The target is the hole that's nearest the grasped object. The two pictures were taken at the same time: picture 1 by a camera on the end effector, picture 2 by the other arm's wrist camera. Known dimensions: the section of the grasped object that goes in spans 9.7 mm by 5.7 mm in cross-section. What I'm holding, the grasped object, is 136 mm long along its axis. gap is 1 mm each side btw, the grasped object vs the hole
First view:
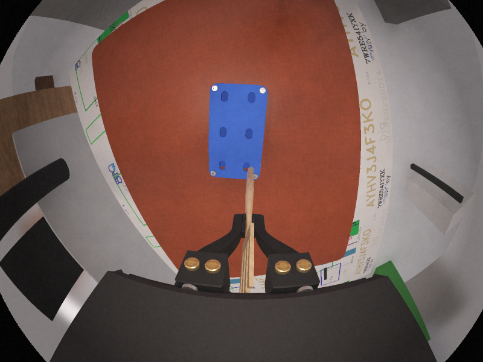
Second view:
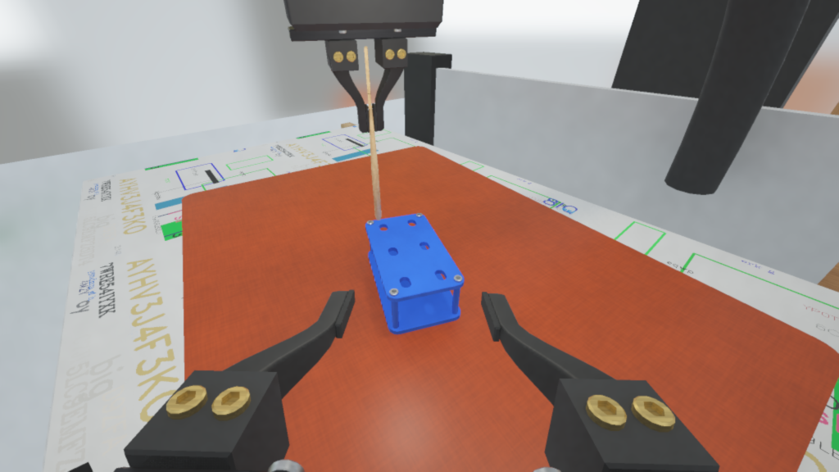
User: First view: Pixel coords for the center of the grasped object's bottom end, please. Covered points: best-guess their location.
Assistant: x=250, y=169
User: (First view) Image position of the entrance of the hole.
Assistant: x=246, y=167
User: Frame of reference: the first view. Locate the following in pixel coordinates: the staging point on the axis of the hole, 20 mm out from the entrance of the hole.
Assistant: x=245, y=174
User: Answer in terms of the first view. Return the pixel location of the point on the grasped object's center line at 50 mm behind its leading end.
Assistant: x=249, y=193
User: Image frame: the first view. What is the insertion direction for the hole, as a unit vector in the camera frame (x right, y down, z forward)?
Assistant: [0.04, -0.42, 0.90]
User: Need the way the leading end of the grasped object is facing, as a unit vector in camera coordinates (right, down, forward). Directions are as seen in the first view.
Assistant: [0.04, -0.42, 0.90]
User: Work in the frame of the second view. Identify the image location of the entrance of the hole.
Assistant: x=383, y=227
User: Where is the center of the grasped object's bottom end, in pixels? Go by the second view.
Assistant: x=378, y=218
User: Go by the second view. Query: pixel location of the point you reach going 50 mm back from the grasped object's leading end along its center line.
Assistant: x=374, y=167
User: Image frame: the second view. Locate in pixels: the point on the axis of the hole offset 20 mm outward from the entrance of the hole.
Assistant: x=382, y=208
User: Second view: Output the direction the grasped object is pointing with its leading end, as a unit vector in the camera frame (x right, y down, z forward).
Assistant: [0.00, 0.84, 0.54]
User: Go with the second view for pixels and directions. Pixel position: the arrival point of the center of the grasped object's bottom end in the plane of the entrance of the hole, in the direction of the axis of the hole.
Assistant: x=379, y=229
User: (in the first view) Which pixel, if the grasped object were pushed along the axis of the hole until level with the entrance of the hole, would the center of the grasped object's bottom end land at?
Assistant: x=250, y=165
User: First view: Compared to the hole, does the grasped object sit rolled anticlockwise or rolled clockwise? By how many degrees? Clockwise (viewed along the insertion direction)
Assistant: Hard to tell from this view: probably between 29.0° clockwise and 1.0° anticlockwise. A closer look or another angle would help.
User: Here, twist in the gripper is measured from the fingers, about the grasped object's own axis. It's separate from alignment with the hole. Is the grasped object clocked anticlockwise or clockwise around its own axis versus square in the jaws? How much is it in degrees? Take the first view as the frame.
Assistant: Unclear from this view: probably between 27.0° clockwise and 3.0° anticlockwise. A closer look or another angle would help.
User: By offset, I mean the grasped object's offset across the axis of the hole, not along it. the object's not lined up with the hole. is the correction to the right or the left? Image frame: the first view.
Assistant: to the left
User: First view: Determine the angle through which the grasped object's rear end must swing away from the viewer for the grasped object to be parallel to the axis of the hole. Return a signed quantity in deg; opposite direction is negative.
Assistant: 0.0
